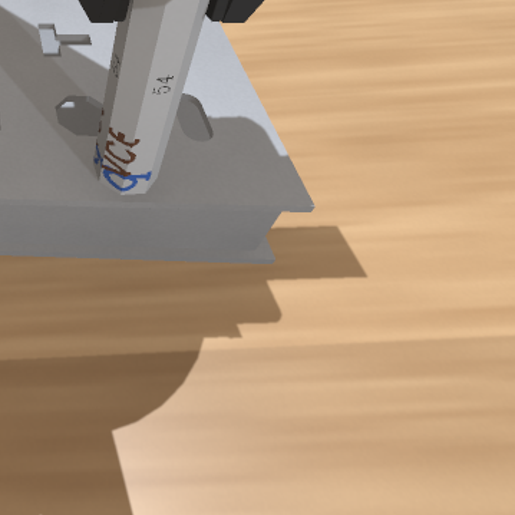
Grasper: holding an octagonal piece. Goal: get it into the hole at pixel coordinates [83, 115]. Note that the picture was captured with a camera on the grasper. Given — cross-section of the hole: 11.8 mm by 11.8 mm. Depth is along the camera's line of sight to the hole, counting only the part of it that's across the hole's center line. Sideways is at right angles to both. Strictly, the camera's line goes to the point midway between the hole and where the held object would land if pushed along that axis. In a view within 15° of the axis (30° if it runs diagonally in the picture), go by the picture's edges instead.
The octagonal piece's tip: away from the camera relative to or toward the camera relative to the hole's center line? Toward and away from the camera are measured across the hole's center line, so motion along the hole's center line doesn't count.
toward

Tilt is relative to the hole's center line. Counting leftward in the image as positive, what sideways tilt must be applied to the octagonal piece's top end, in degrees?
-4°
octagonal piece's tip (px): (124, 170)
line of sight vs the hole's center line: 42 degrees

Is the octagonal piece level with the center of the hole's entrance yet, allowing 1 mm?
yes
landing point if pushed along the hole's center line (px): (123, 171)
